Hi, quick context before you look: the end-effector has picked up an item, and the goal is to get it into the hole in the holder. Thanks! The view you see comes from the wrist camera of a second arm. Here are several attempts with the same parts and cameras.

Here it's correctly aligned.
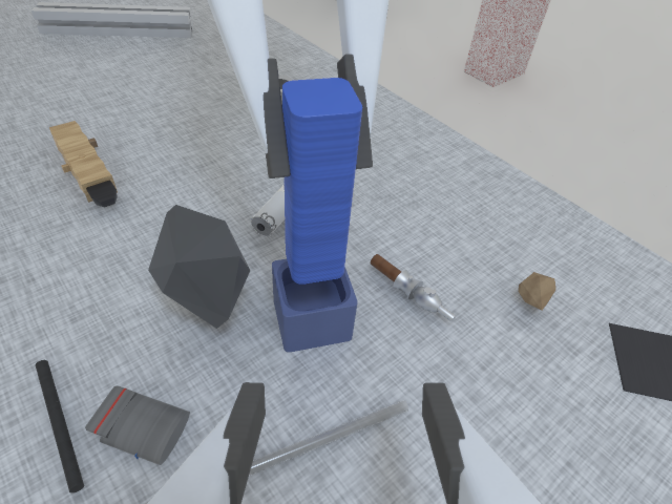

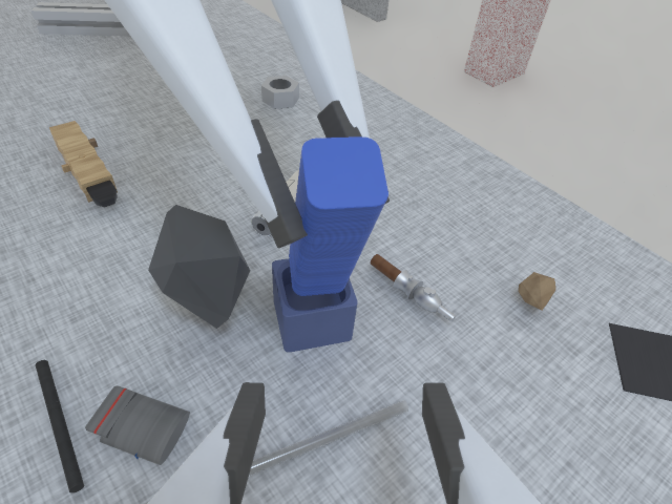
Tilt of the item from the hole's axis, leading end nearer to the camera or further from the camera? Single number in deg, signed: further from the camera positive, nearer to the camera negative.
21

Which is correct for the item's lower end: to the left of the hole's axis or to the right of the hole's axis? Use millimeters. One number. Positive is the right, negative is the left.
1.3

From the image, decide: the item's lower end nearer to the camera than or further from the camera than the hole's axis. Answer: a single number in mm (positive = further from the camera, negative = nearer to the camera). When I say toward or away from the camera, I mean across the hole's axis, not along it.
-4.8
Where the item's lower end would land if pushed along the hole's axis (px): [316, 290]
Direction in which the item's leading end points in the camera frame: [-0.13, 0.38, 0.91]

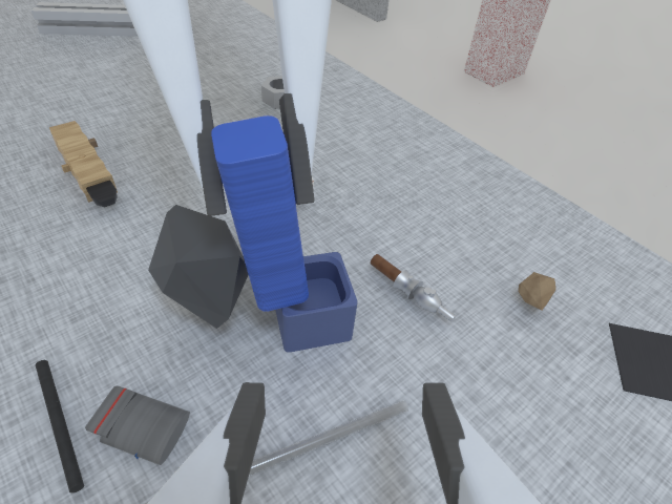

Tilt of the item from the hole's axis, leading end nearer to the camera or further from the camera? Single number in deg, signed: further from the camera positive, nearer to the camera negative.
1

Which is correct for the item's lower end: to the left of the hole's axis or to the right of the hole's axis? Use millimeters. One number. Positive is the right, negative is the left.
-15.0

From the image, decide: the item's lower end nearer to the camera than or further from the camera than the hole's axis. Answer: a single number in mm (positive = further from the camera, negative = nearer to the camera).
-4.4
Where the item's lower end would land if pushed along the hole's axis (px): [280, 289]
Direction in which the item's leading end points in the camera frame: [0.05, 0.67, 0.74]

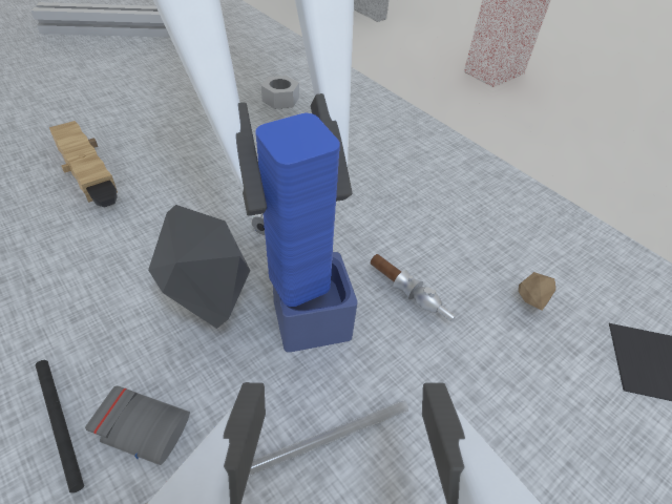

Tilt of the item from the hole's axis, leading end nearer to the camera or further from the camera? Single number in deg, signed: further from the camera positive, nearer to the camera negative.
3

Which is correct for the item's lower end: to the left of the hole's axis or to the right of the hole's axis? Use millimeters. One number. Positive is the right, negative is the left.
-6.4

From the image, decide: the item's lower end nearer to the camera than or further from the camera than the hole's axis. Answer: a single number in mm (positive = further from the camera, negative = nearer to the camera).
-1.3
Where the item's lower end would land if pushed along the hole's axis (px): [299, 283]
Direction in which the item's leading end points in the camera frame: [-0.05, 0.65, 0.76]

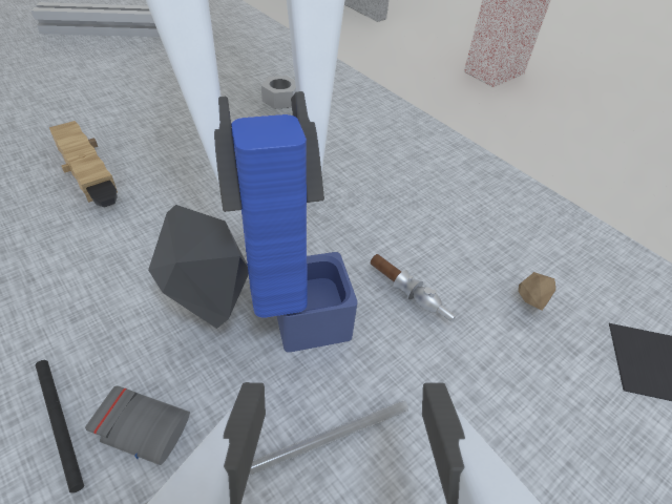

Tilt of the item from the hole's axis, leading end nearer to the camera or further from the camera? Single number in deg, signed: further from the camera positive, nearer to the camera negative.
-6

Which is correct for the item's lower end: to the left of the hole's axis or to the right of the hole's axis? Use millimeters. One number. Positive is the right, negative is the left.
-15.7

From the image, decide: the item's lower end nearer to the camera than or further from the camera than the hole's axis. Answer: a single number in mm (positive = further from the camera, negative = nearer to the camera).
-9.2
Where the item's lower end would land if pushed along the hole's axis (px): [278, 297]
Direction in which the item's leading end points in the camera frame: [-0.03, 0.76, 0.65]

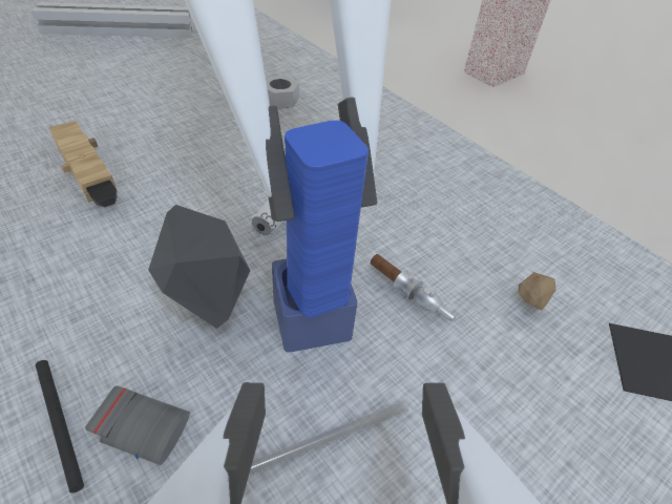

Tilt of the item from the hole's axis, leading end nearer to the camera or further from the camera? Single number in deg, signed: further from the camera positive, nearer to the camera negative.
0

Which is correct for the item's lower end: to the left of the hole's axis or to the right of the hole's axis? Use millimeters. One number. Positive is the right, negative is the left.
2.2

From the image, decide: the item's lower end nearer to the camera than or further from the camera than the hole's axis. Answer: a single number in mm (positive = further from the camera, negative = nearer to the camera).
-6.9
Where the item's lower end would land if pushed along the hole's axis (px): [317, 294]
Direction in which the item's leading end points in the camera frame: [-0.06, 0.69, 0.72]

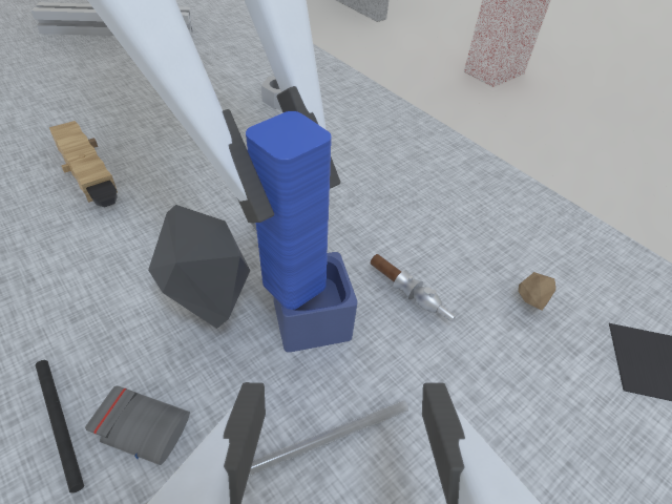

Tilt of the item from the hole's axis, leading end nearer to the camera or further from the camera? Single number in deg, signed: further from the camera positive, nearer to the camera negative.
0

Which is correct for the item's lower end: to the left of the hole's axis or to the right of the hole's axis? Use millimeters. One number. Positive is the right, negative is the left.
-8.6

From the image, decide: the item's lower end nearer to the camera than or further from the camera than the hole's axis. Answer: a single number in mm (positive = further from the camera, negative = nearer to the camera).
-2.2
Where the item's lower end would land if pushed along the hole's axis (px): [294, 285]
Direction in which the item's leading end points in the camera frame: [-0.04, 0.68, 0.73]

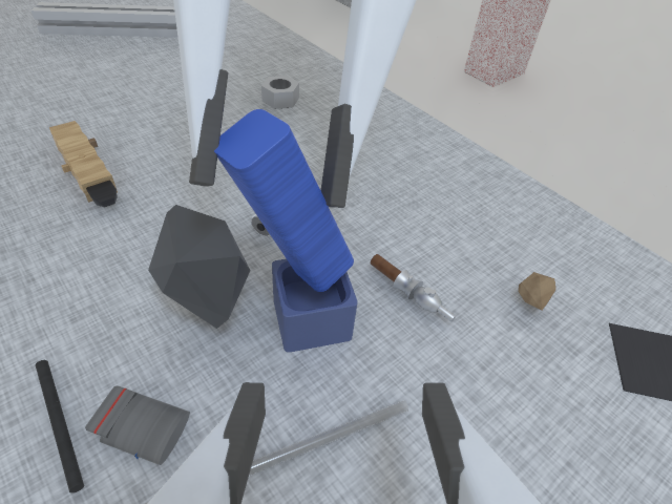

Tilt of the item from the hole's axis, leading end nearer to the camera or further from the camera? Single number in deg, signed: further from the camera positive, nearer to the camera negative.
8

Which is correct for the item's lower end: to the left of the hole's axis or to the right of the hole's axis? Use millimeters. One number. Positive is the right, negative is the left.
4.3

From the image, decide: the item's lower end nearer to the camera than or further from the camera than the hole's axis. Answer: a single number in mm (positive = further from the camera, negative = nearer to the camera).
6.0
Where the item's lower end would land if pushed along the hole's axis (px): [323, 272]
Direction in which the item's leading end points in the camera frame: [0.29, 0.56, 0.77]
